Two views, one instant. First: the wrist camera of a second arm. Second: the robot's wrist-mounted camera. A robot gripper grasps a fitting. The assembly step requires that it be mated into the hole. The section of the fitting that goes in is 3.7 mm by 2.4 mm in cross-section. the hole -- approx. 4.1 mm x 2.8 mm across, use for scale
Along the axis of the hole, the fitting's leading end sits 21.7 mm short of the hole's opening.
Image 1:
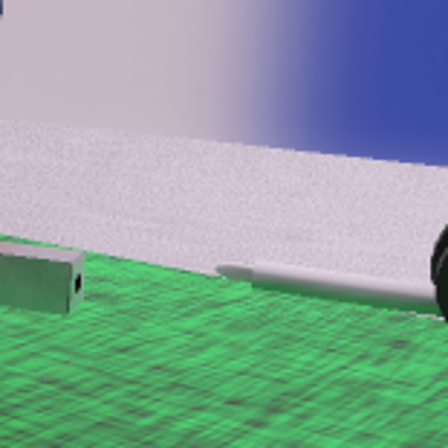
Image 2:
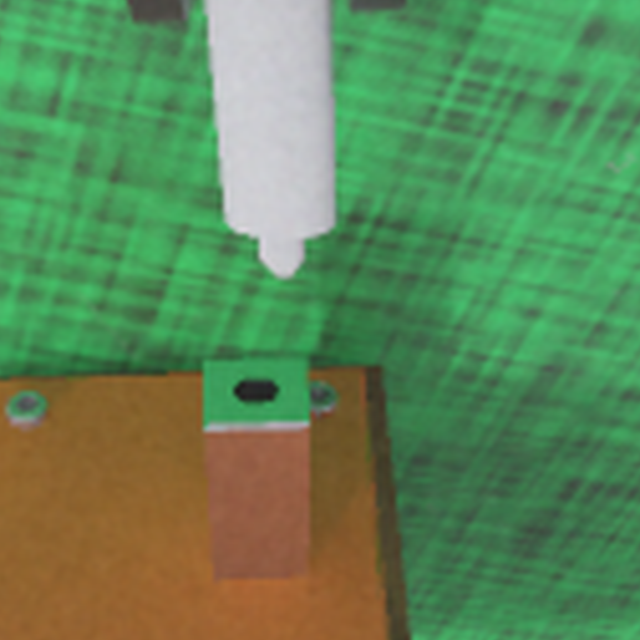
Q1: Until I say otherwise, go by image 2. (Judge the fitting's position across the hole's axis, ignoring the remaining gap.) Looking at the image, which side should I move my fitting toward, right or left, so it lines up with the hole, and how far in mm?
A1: Left, 2 mm

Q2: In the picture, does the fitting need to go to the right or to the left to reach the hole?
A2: It needs to go to the left.

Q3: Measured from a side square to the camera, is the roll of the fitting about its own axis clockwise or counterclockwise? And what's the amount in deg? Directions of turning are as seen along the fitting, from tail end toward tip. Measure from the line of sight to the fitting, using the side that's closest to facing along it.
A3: Unclear from this view: probably between 15° clockwise and 24° counterclockwise. I'd look again from closer, or from another side.

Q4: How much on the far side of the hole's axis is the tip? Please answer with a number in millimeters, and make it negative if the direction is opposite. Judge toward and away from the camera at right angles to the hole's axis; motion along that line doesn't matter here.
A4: -5

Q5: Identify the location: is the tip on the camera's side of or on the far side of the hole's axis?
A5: Camera's side

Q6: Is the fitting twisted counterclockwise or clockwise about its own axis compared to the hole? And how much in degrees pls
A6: Hard to tell from this view: probably between 27° clockwise and 3° counterclockwise. A closer look or another angle would help.

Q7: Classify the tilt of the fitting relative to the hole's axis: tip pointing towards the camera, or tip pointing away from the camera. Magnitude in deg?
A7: 2° towards

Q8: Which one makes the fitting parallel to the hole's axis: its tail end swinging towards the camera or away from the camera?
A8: Towards
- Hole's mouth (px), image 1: (78, 283)
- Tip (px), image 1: (216, 268)
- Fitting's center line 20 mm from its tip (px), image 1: (353, 289)
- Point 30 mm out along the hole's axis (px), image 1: (271, 309)
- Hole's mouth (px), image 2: (256, 390)
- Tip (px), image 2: (283, 271)
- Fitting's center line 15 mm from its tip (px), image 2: (275, 126)
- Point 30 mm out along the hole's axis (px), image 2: (251, 148)
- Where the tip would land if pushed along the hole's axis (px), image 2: (283, 437)
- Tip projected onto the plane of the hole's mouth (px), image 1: (76, 251)

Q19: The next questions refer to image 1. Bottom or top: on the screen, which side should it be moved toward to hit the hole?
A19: bottom

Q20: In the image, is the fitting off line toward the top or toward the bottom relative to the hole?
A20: Toward the top
